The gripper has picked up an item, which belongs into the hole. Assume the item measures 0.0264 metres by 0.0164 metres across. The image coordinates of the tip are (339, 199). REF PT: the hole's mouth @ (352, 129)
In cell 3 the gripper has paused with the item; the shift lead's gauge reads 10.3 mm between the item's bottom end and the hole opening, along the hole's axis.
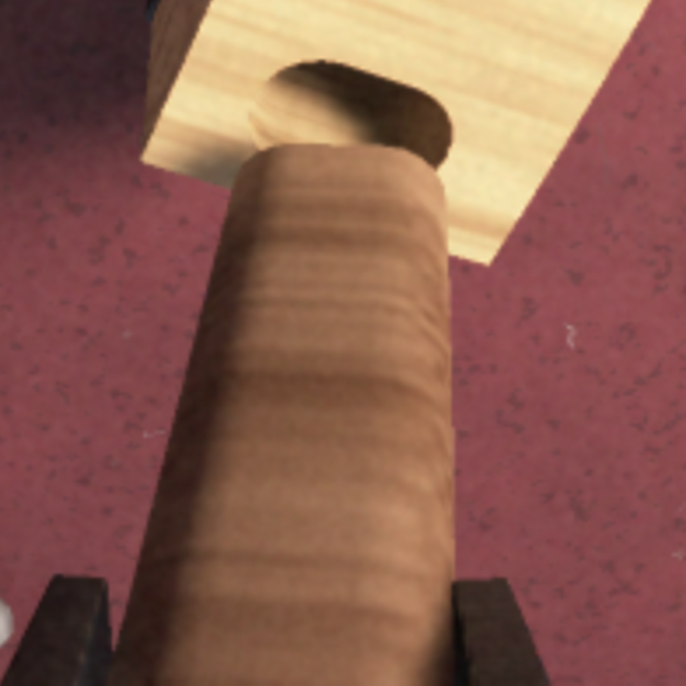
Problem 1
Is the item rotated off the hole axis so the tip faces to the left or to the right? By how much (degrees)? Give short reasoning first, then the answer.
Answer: Tip at (339, 199)
50 mm back along its center line: (305, 496)
If it were straight, that would be at (386, 519)
The difference has a component of 74.9 px to the left
At about 11.12 px/mm, that's 74.9 / 11.12 = 6.7 mm
Its rear end leans asin(6.7 / 50) = 8° that way, so its tip points to the right
Answer: right, 8°
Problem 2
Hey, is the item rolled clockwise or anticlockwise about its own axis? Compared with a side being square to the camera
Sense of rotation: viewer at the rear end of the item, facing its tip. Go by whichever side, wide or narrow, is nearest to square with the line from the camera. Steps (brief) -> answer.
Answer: Across its tip, its midline runs from (238, 194) to (440, 202)
Square to the camera, that would run from (238, 188) to (439, 208)
So it's rolled about 4° anticlockwise
Answer: anticlockwise
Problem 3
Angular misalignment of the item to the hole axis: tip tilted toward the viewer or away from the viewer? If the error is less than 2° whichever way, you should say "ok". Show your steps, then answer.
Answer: If it were straight, the item would be seen about 38° from end-on
It's seen about 33° from end-on
Its rear end leans 38 - 33 = 5° toward the viewer, so its tip points away from the viewer
Answer: away
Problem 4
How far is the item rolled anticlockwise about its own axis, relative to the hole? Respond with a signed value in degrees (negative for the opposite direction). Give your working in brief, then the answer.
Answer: Across its tip, its midline runs from (238, 194) to (440, 202)
Matched to the hole, that would run from (245, 161) to (429, 234)
So it's rolled about 24° anticlockwise
Answer: +24
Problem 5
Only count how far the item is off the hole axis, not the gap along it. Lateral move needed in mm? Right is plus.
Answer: 3.0 mm
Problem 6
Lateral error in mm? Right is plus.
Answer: -3.0 mm
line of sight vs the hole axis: 35°
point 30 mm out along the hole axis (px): (378, 281)
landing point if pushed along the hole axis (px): (332, 151)
